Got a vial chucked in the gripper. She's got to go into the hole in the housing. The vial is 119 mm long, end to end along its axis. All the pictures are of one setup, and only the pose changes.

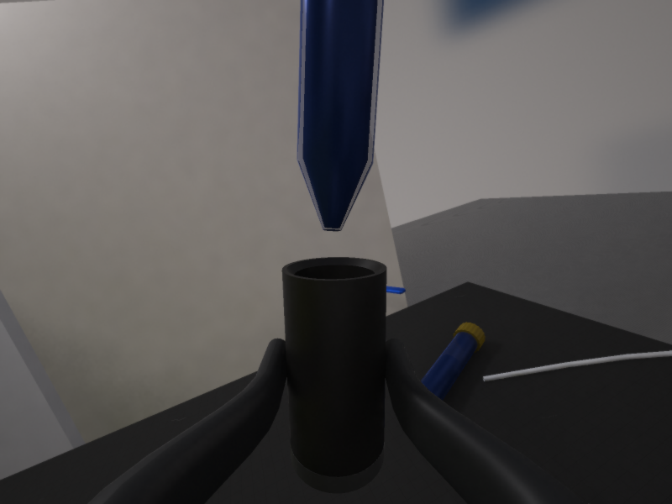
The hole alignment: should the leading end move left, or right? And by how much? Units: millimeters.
0.5 mm right

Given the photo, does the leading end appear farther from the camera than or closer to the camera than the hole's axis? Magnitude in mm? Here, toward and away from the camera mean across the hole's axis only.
5.3 mm farther
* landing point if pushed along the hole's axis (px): [332, 262]
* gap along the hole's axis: 9.9 mm

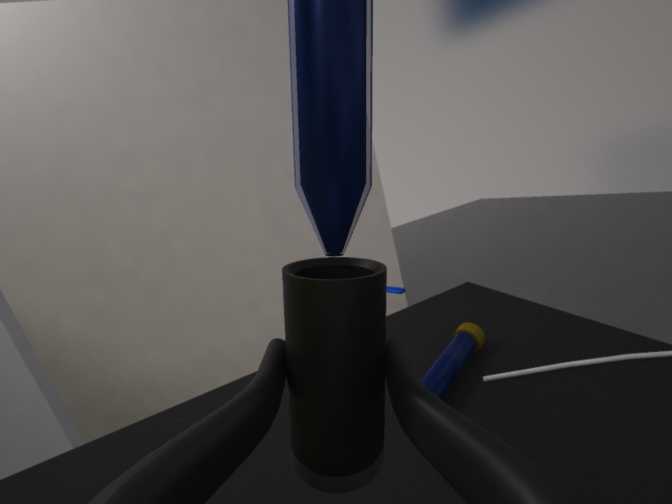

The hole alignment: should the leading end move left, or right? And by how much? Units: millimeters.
0.1 mm left

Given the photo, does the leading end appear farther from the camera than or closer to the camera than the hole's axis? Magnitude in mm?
3.1 mm farther
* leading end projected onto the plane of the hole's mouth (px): [334, 264]
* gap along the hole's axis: 2.9 mm

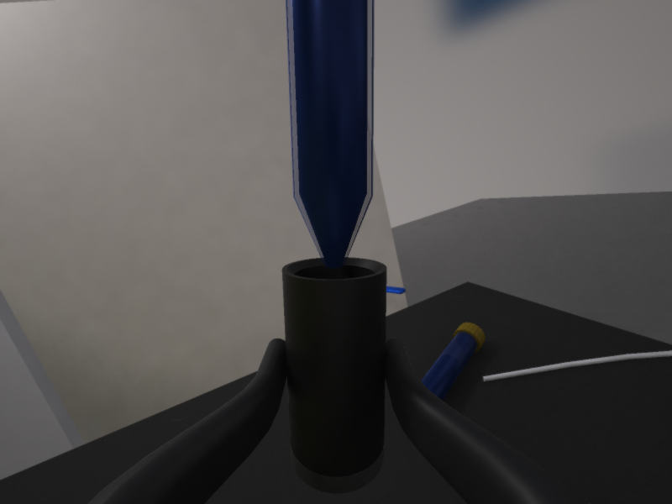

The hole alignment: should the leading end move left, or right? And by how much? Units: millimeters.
0.0 mm

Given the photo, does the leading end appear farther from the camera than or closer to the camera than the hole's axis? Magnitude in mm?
0.0 mm
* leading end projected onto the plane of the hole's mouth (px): [334, 266]
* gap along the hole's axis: 0.2 mm

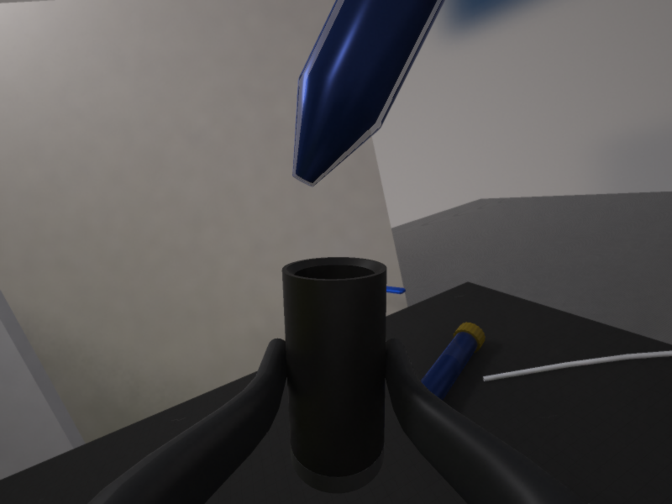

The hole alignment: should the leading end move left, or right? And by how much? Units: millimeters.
7.7 mm right

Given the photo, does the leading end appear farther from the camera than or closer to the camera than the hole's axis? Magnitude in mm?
9.5 mm closer
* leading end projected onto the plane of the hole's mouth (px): [305, 275]
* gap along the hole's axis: 23.2 mm

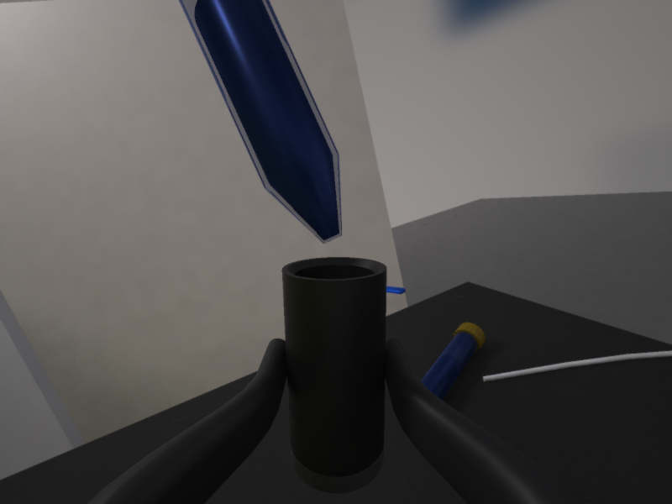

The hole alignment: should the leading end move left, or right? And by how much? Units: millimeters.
0.3 mm right

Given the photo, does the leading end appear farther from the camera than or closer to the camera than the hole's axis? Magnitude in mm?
4.3 mm closer
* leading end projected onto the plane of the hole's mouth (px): [333, 270]
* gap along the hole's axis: 8.4 mm

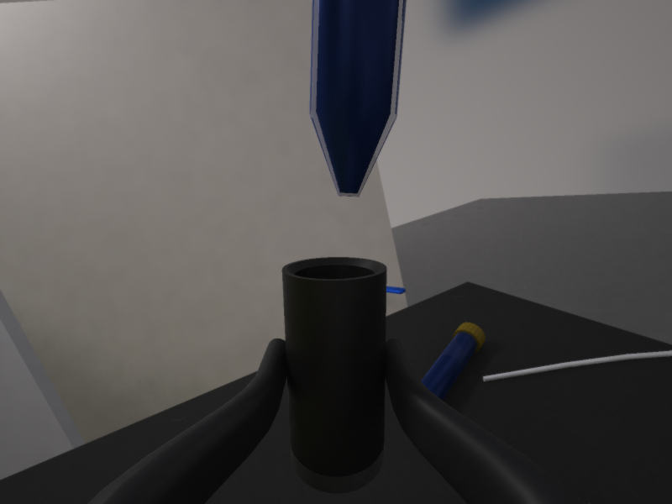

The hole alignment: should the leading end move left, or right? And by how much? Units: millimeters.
4.1 mm left

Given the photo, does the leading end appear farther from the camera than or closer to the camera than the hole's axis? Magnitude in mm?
3.1 mm closer
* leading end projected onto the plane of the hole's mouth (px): [349, 269]
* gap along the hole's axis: 19.6 mm
